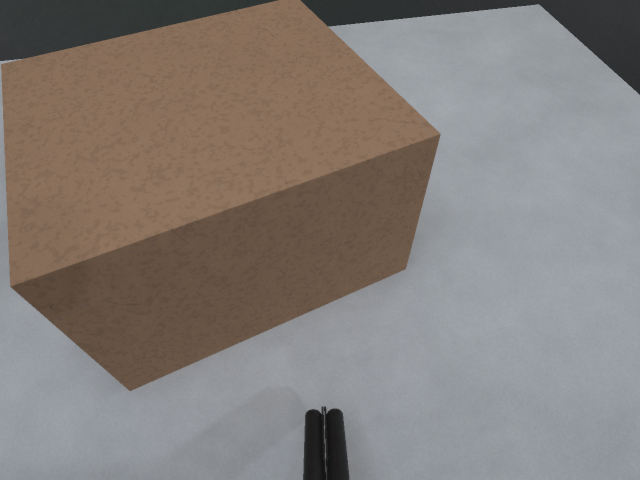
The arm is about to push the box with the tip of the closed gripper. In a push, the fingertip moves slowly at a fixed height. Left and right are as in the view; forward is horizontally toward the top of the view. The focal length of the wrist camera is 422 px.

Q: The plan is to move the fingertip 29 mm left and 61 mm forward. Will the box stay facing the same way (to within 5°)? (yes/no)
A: yes

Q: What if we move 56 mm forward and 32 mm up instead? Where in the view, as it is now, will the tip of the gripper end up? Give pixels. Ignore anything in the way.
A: [322, 215]

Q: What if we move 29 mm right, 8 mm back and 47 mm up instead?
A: [458, 399]

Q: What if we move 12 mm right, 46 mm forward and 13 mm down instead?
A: [354, 309]

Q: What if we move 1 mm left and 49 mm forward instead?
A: [320, 284]
